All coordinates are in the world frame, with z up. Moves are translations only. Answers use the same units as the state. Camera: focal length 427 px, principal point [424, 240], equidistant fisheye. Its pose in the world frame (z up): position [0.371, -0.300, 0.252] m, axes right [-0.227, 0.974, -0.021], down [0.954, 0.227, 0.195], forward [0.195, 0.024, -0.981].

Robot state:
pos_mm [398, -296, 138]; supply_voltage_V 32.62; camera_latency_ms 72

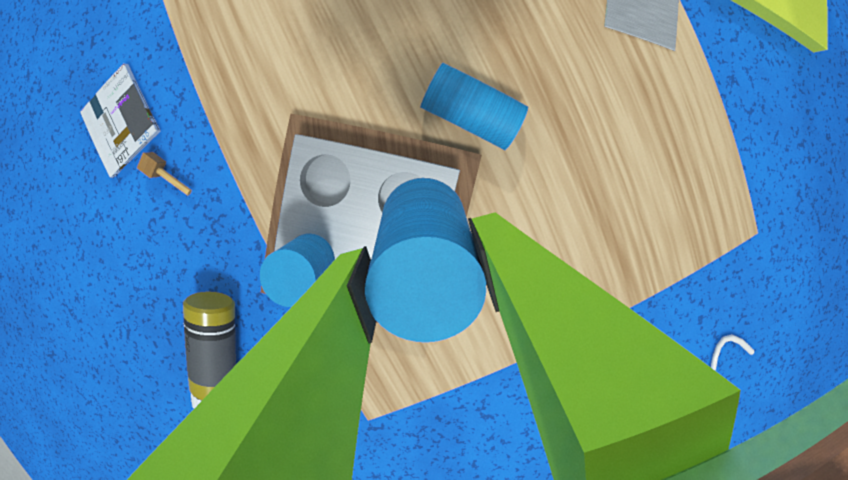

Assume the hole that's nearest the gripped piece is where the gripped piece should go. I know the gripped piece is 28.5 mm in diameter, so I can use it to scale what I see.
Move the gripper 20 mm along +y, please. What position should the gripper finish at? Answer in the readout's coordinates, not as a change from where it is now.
[398, -276, 138]
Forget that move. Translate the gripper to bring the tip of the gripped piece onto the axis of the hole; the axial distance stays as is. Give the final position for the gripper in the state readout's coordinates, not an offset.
[402, -307, 138]
